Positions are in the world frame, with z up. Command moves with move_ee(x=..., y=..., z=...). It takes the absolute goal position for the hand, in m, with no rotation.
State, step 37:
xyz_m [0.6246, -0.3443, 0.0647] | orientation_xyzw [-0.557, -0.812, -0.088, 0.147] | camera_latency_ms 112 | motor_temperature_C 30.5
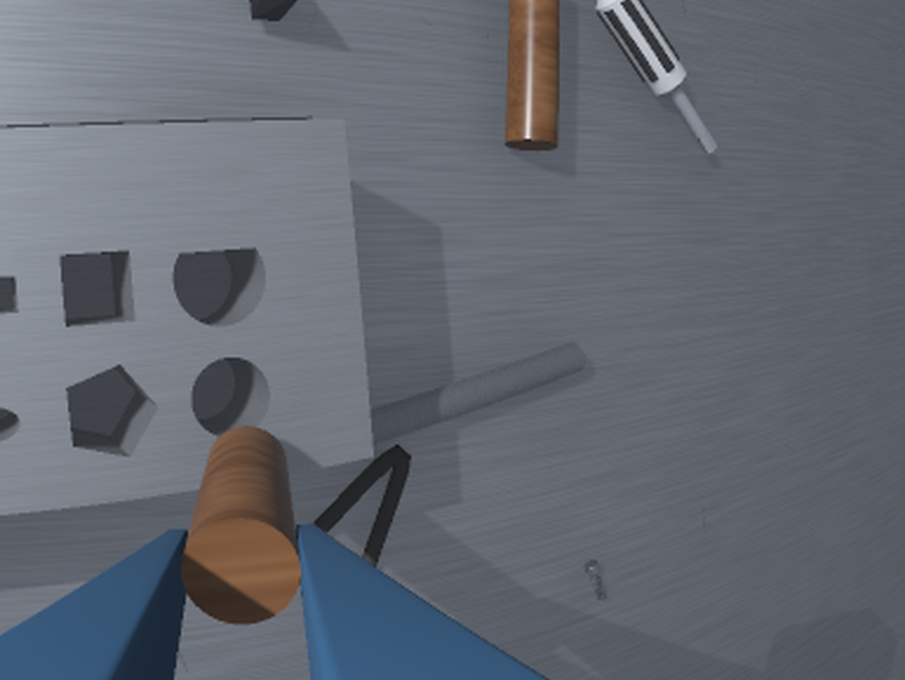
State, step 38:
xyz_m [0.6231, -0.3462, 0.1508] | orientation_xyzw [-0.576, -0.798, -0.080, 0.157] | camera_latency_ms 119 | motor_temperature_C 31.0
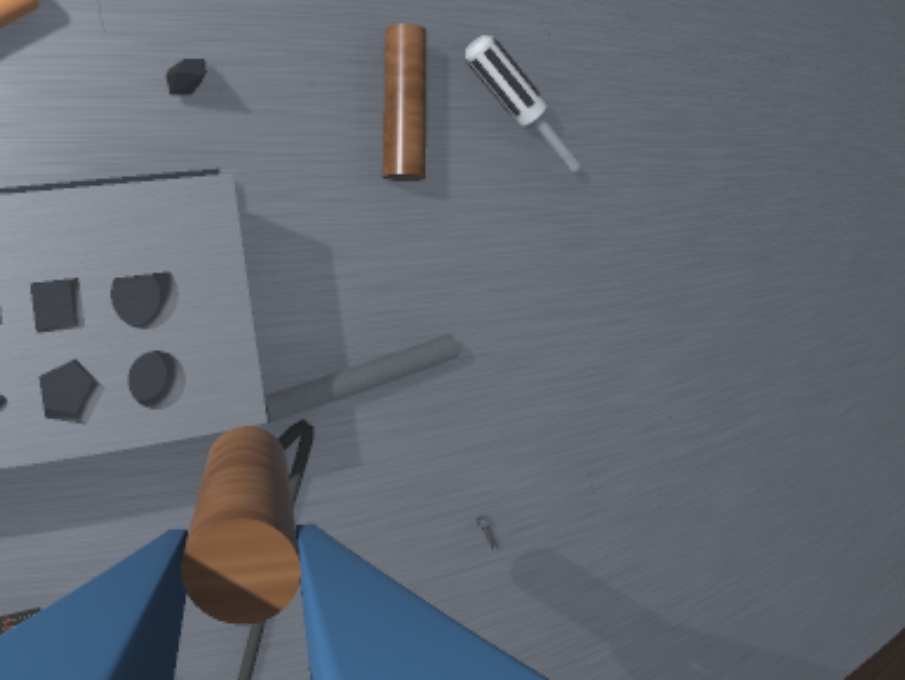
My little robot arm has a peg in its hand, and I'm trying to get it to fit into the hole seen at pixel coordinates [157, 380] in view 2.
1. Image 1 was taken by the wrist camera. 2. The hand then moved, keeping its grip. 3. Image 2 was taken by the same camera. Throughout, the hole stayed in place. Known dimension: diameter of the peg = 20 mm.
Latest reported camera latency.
119 ms

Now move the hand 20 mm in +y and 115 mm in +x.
move_ee(x=0.7381, y=-0.3262, z=0.1508)

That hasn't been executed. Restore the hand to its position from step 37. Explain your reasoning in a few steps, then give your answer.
Now at [0.6231, -0.3462, 0.1508]
Move by [0.0015, 0.0019, -0.0861]
x: 0.6231 + 0.0015 = 0.6246
y: -0.3462 + 0.0019 = -0.3443
z: 0.1508 - 0.0861 = 0.0647
So: move_ee(x=0.6246, y=-0.3443, z=0.0647)
